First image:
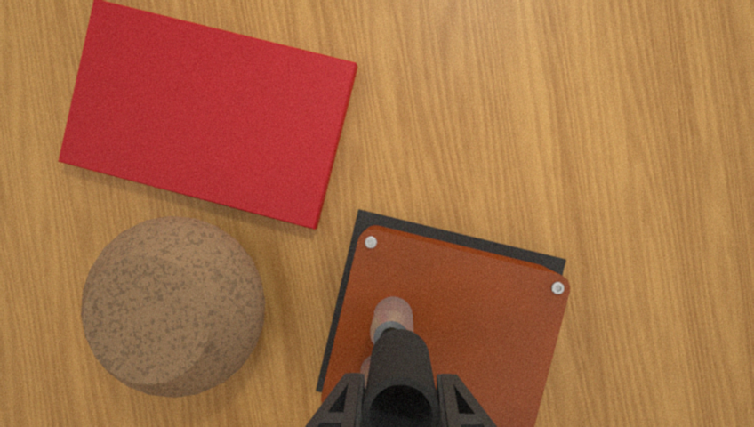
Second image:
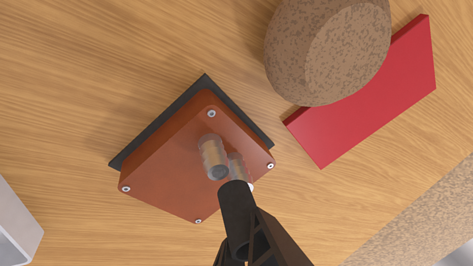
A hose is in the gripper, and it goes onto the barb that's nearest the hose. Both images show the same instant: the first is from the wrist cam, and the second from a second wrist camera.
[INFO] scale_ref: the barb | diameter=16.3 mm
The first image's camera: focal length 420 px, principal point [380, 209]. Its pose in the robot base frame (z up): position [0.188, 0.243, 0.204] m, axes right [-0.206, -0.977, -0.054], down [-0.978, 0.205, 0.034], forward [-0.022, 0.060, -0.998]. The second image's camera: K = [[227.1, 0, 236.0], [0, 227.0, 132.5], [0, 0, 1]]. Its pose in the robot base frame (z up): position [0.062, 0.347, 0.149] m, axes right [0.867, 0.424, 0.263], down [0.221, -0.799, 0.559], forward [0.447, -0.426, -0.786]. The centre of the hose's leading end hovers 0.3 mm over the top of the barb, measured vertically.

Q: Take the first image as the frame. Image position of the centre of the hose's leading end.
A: [400, 357]
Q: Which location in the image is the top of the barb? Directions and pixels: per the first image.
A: [391, 338]
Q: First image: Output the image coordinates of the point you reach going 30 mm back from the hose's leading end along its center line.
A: [400, 399]
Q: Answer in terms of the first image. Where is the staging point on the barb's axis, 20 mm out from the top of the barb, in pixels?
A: [389, 360]
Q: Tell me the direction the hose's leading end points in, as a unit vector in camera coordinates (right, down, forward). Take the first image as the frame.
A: [0.04, -0.05, 1.00]
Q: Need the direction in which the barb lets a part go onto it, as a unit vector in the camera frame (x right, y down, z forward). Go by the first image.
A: [0.05, -0.03, 1.00]
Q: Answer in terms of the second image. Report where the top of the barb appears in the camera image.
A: [244, 189]
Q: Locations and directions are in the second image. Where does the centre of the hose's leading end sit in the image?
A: [233, 191]
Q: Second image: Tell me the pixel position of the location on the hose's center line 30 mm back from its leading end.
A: [246, 234]
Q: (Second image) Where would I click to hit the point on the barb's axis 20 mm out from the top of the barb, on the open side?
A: [254, 216]
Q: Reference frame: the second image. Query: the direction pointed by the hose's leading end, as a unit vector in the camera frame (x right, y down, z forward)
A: [-0.25, -0.56, 0.79]
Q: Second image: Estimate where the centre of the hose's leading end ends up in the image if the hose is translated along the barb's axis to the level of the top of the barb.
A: [233, 190]
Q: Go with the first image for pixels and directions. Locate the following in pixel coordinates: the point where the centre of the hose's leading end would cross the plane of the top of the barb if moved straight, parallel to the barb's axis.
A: [400, 357]
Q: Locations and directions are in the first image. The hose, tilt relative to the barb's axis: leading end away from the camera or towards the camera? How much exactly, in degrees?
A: Towards, 1°
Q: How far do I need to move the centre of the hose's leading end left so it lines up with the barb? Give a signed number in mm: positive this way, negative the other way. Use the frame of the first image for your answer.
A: 3.5
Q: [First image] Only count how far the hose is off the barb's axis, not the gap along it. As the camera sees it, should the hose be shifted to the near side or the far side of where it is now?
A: the near side
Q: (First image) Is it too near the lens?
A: No
